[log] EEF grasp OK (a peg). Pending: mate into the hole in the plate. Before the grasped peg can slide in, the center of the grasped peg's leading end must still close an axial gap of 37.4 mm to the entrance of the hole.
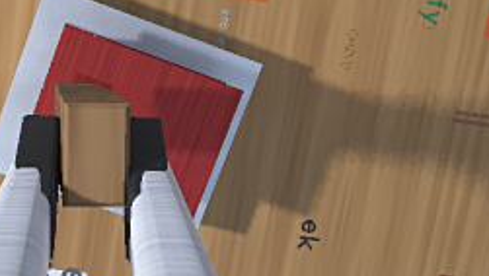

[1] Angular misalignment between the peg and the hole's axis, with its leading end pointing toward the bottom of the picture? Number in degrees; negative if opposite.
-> +3
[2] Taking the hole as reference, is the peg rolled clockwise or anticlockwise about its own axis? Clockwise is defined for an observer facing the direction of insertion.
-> Anticlockwise
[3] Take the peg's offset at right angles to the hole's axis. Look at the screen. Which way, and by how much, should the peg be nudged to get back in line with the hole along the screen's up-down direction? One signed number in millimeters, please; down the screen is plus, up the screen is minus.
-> +1.2 mm
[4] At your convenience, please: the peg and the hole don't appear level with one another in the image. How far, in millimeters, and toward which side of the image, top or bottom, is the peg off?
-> Toward the top, 1.2 mm
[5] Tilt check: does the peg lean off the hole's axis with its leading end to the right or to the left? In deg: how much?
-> 1° left
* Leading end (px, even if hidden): (76, 116)
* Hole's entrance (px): (84, 106)
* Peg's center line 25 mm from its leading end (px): (79, 123)
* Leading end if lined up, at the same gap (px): (87, 120)
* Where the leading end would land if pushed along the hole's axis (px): (74, 103)
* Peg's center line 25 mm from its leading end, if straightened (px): (77, 127)
